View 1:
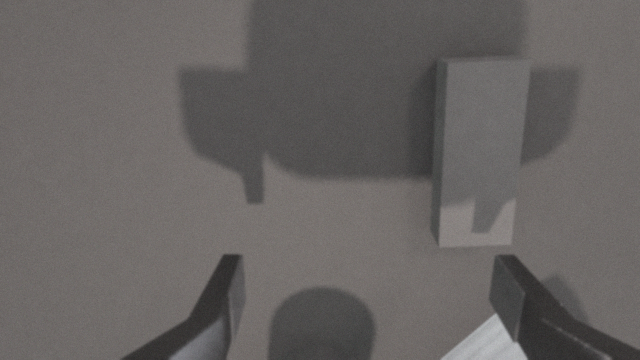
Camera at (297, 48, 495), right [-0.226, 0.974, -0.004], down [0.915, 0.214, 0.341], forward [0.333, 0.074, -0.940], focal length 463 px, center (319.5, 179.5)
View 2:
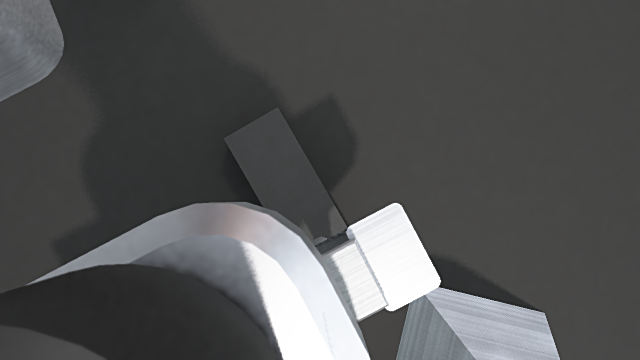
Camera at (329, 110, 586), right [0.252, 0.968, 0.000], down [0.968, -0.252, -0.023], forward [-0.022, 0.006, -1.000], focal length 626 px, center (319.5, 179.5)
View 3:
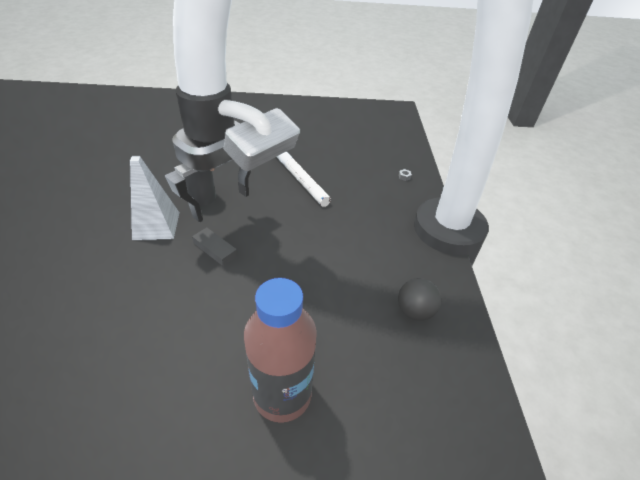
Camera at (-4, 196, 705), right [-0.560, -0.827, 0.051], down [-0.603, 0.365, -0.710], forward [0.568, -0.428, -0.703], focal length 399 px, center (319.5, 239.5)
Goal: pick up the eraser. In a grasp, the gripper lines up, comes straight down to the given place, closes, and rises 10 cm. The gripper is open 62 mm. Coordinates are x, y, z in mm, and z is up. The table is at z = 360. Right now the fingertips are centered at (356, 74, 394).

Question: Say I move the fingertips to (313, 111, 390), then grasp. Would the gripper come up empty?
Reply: Yes

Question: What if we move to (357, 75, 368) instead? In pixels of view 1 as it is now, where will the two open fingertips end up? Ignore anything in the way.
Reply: (260, 235) and (463, 235)

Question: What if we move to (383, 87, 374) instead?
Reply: (280, 325) and (479, 325)

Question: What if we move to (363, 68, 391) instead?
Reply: (220, 291) and (458, 291)
